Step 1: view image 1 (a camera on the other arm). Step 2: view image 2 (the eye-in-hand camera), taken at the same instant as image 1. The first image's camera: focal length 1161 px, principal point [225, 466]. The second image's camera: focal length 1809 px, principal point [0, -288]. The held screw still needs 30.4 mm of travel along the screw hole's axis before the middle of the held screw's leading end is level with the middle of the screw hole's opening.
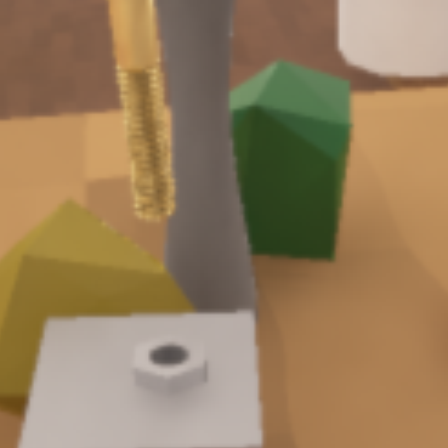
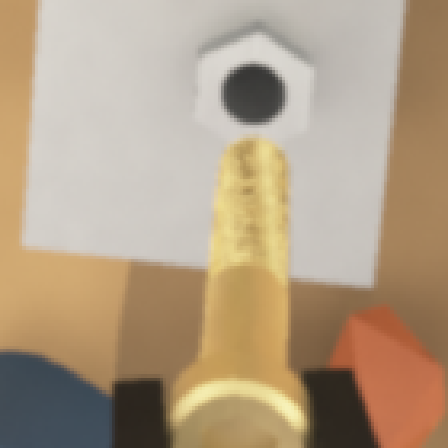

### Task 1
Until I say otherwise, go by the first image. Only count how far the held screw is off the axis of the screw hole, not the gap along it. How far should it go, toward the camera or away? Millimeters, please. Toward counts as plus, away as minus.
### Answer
+3.9 mm
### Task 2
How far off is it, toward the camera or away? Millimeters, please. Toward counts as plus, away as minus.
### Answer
-3.9 mm
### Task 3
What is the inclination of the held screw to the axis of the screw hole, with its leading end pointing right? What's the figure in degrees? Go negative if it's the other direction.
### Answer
2
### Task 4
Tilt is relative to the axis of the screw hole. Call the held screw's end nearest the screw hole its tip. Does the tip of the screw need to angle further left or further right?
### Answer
Further left
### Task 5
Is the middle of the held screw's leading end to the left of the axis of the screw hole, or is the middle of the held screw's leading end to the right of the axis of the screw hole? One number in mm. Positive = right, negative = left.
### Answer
-0.5
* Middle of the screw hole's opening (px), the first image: [169, 355]
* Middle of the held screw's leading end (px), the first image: [155, 211]
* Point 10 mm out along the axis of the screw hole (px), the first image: [166, 313]
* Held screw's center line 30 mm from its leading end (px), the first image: [137, 57]
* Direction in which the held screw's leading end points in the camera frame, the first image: [0.07, 0.79, 0.61]
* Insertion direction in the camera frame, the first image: [0.03, 0.80, 0.60]
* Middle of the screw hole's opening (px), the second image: [253, 94]
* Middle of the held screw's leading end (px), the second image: [254, 167]
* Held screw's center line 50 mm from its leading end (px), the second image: [240, 421]
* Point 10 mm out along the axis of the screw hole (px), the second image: [254, 125]
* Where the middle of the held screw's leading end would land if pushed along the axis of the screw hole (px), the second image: [249, 65]
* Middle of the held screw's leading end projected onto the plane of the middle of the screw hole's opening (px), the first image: [165, 345]
